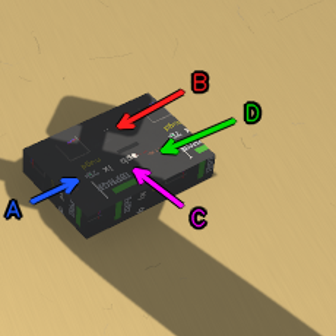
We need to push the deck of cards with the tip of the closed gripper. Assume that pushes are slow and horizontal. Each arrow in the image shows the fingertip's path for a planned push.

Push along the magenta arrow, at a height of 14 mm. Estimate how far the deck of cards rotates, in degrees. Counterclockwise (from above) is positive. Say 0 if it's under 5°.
0
